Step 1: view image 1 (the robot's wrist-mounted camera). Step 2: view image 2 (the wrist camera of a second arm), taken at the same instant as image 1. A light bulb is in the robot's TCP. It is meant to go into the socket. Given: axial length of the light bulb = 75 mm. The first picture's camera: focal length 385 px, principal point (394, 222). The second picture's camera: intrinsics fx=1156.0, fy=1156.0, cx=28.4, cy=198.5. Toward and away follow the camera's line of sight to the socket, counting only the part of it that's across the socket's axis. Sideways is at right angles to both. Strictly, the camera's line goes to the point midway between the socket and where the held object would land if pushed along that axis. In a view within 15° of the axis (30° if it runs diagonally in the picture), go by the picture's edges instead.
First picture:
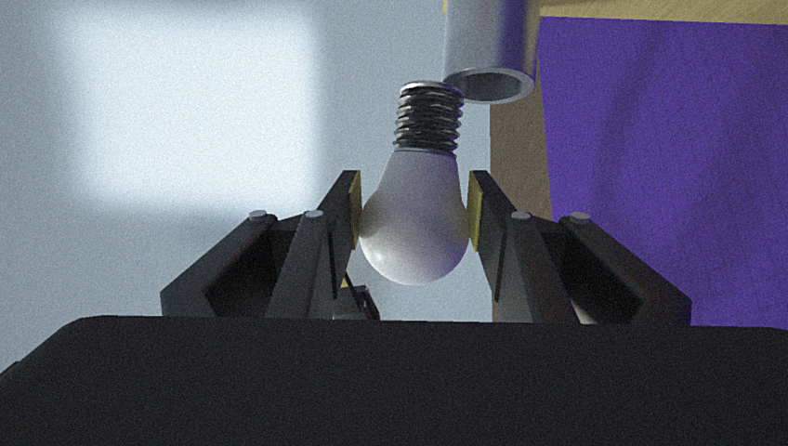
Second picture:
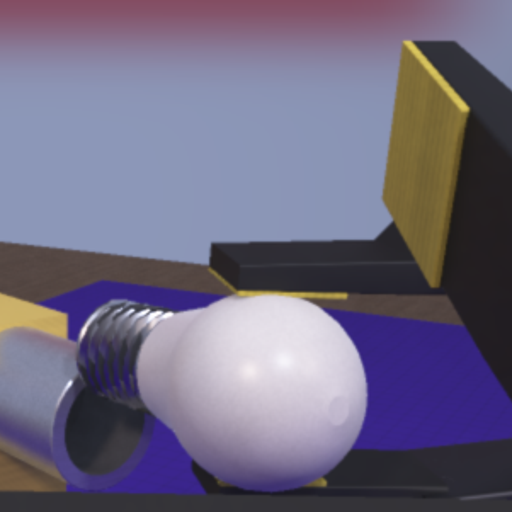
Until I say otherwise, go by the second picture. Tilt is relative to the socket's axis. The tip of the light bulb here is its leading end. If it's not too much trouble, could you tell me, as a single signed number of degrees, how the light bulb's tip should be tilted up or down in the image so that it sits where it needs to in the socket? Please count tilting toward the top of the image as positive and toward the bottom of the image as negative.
+2°
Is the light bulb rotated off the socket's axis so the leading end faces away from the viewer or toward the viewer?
away
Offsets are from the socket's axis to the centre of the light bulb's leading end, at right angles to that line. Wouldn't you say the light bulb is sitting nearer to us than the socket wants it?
Yes
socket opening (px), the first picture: (486, 88)
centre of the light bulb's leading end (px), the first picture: (432, 92)
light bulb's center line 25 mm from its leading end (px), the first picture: (423, 156)
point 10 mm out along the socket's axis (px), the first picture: (485, 113)
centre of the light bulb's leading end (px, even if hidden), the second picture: (114, 348)
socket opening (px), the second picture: (105, 424)
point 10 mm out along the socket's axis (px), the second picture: (131, 435)
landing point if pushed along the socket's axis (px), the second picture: (107, 346)
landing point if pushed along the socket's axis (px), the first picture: (432, 85)
